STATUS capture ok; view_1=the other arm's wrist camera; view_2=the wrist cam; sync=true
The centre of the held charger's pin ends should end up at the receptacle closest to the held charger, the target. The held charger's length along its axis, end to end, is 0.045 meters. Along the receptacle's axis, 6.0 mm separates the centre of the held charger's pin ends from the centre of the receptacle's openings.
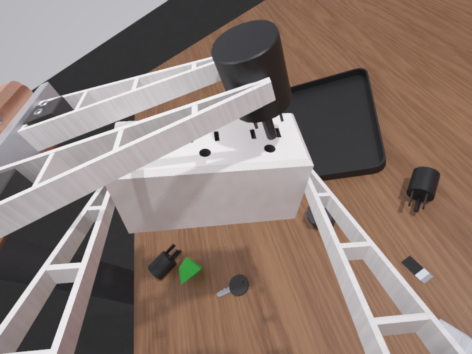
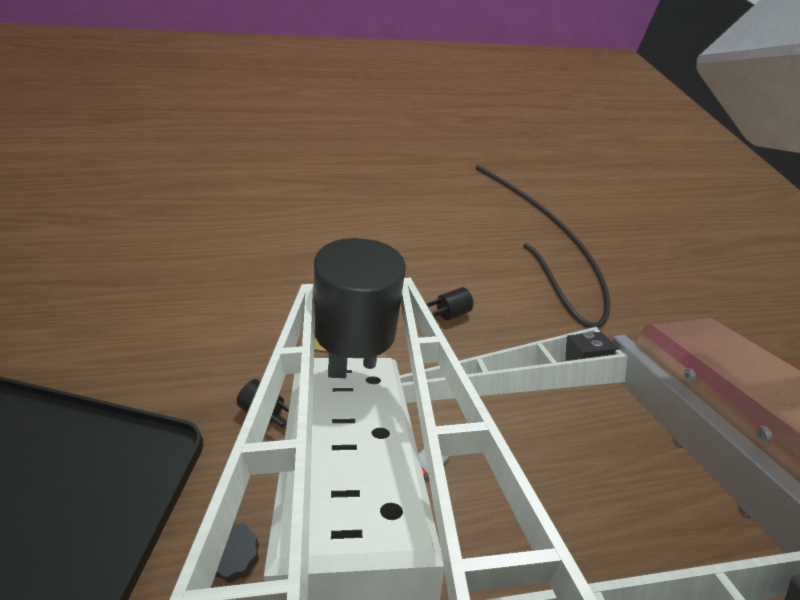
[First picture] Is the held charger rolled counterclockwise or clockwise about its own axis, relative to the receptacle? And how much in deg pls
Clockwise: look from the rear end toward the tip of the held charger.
Clockwise, 4 deg
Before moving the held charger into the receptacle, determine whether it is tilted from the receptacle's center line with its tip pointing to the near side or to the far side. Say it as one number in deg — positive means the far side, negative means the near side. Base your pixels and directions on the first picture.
6
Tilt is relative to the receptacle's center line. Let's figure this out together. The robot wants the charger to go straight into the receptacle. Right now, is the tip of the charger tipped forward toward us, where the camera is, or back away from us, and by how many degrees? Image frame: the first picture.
Back away from us, 6 degrees.
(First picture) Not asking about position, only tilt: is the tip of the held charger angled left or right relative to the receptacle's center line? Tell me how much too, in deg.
Right, 19 deg
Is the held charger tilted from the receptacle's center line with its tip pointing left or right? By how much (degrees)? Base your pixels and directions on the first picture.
Right, 19 deg
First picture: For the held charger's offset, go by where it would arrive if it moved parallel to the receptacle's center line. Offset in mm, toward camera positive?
-1.8 mm
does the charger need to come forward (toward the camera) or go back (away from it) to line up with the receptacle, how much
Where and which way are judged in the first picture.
forward, 1.8 mm
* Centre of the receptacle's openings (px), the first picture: x=267, y=140
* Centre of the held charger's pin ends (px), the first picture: x=270, y=128
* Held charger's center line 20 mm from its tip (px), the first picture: x=260, y=95
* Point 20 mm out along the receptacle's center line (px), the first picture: x=272, y=106
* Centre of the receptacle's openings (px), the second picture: x=356, y=380
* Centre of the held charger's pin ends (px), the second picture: x=353, y=364
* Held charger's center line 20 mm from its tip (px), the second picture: x=356, y=323
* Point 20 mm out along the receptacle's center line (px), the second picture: x=359, y=329
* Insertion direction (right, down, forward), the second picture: [-0.07, 0.93, 0.36]
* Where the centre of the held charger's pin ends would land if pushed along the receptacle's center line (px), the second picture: x=352, y=378
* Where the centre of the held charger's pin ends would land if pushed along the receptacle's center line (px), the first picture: x=268, y=137
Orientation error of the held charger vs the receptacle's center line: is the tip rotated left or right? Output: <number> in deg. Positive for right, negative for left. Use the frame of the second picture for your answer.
-1
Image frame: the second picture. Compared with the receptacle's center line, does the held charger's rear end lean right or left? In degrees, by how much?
Right, 1 deg
